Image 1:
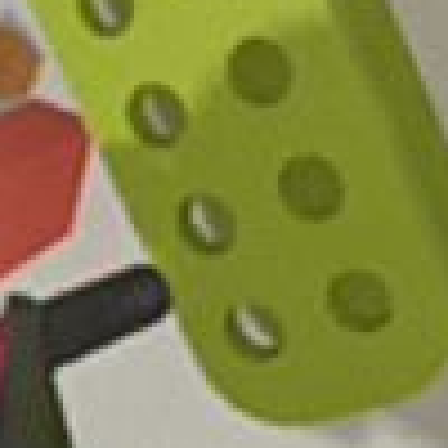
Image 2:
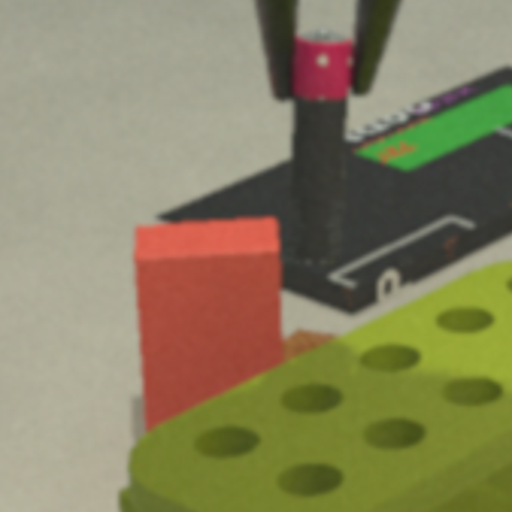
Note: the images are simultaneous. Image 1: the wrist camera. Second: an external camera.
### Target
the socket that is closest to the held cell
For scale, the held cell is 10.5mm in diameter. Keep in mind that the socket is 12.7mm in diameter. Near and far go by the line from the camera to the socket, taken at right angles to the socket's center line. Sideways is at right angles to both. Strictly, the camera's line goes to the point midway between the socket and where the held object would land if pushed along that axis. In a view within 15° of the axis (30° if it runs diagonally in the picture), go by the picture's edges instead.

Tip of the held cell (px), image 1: (146, 293)
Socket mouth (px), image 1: (206, 225)
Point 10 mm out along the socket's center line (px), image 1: (184, 243)
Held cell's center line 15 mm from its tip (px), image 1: (91, 317)
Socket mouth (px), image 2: (311, 398)
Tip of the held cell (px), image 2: (313, 256)
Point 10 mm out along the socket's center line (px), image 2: (309, 354)
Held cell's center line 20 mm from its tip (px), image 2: (318, 157)
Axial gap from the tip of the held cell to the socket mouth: 33.5 mm
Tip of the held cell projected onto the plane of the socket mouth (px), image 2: (319, 406)
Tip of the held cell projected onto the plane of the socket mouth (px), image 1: (225, 227)
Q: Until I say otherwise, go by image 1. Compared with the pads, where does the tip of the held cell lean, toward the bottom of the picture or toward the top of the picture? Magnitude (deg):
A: 5 deg down
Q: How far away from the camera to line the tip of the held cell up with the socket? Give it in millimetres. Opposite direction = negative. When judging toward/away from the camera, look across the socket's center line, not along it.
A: +3.0
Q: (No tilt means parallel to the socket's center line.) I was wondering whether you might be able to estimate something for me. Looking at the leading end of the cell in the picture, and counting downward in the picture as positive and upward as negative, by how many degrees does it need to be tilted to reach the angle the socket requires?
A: -10°
